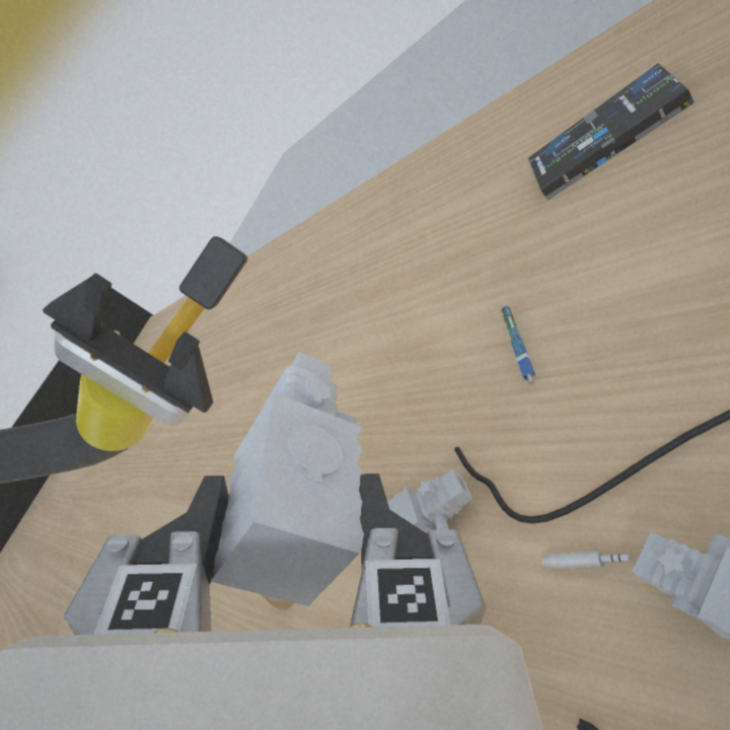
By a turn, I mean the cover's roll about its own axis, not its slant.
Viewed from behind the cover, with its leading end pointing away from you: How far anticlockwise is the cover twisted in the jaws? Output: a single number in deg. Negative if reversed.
-29
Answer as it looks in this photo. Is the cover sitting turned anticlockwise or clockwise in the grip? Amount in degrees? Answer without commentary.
Clockwise, 29°
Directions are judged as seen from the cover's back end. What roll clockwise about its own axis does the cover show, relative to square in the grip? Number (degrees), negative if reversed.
29
